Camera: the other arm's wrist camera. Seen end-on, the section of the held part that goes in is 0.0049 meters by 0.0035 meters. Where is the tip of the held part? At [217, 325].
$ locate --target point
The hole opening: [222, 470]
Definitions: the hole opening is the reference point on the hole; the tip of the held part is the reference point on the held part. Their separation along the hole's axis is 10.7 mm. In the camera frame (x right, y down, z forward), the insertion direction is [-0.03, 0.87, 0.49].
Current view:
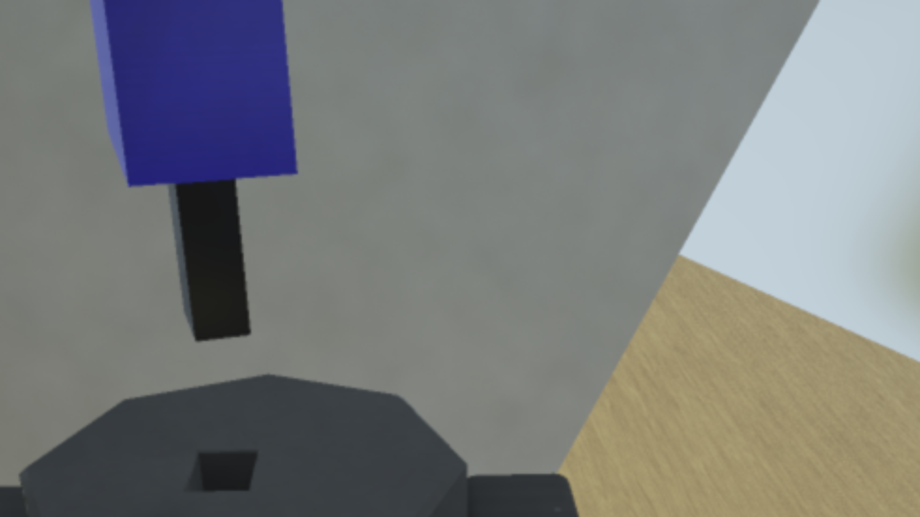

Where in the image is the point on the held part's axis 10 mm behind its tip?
[199, 171]
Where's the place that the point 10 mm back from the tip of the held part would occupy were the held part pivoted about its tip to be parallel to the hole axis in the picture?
[199, 171]
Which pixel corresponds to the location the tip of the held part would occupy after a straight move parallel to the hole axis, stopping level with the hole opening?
[233, 468]
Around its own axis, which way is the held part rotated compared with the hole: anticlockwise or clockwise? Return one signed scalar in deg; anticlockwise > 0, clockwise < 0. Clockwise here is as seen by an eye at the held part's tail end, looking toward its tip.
17
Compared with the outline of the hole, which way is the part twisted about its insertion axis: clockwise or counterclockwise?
It's twisted counterclockwise.
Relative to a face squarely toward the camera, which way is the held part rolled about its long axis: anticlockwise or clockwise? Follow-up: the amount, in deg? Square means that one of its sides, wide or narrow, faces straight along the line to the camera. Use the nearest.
7 degrees anticlockwise
